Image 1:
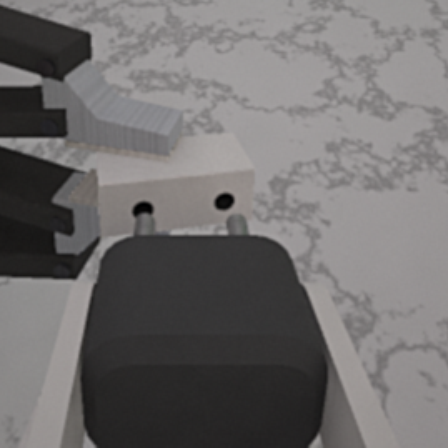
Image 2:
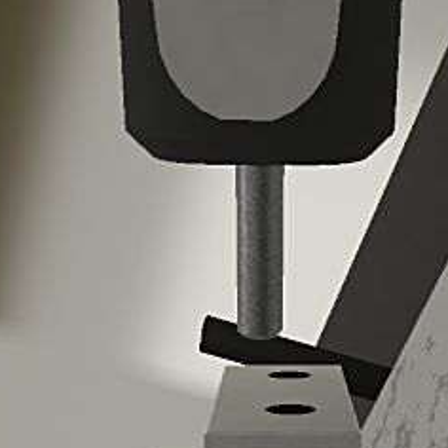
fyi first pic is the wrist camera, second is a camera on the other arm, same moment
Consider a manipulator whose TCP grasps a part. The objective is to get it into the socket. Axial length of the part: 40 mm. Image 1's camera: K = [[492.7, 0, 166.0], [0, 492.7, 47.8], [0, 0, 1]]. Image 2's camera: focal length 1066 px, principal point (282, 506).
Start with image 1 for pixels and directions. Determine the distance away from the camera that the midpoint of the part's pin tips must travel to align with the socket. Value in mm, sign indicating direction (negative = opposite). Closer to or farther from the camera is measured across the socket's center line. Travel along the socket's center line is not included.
3.0

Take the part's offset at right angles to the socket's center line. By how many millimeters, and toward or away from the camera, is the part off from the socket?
3.0 mm toward the camera.

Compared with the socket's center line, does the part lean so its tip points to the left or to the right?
Right

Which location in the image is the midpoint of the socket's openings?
(184, 206)

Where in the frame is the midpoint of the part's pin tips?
(190, 220)

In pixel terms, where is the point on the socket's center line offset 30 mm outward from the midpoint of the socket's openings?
(219, 312)

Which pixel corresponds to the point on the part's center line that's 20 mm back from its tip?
(196, 297)

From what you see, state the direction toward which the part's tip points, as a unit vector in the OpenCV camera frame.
[0.00, -0.32, 0.95]

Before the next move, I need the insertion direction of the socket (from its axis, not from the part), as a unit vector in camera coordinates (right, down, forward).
[-0.17, -0.31, 0.94]

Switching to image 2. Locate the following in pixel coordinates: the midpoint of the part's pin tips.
(261, 305)

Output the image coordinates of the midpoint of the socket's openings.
(289, 390)

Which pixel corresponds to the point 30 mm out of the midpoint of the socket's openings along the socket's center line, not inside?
(290, 93)

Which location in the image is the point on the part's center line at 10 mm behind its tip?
(261, 208)

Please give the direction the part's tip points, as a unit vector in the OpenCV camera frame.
[-0.01, 0.89, 0.46]

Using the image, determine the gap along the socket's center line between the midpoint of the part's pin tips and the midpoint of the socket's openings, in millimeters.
9.1

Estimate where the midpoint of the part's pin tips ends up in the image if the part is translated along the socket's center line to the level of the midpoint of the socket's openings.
(262, 391)

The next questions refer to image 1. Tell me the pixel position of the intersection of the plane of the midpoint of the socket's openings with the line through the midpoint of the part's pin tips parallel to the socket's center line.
(181, 195)
